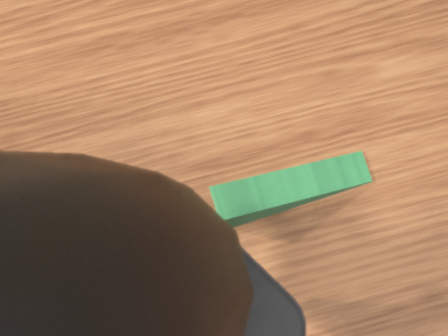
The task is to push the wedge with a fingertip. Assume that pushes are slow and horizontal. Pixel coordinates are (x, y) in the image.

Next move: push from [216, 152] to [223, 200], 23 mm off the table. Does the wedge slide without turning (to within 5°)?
No.
